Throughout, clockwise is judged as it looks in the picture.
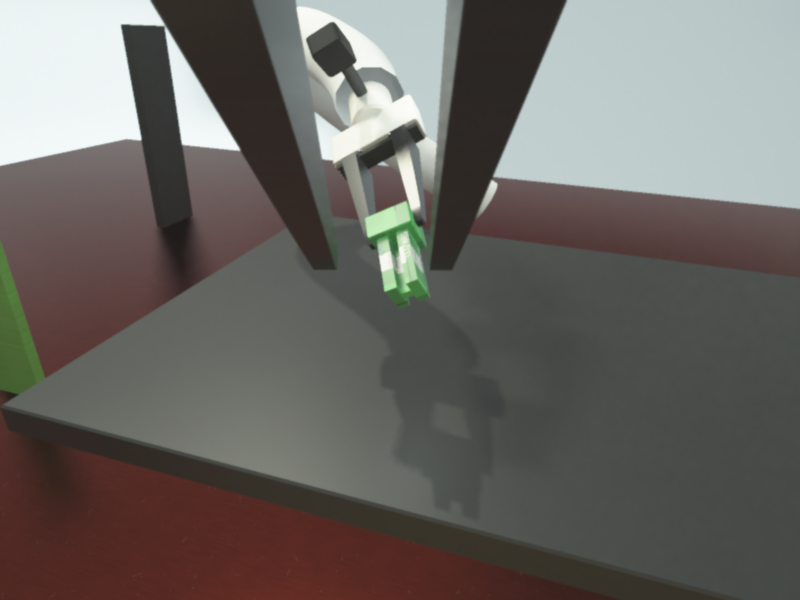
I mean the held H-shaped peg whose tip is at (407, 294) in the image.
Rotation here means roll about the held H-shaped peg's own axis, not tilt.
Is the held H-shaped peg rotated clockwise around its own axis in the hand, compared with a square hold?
yes
